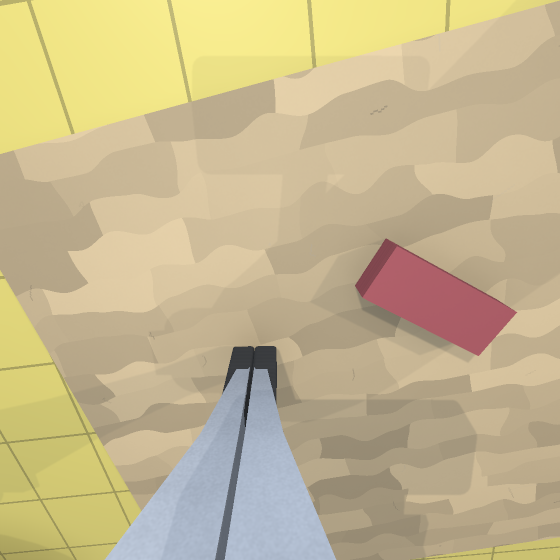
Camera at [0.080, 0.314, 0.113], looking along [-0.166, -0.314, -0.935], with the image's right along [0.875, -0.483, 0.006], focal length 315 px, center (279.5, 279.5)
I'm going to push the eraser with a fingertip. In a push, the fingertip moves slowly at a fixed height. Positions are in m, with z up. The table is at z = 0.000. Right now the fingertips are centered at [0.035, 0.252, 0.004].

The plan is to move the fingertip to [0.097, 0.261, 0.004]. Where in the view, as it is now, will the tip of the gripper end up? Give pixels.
[388, 270]

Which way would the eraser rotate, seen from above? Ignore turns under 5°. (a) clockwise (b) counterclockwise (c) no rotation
a
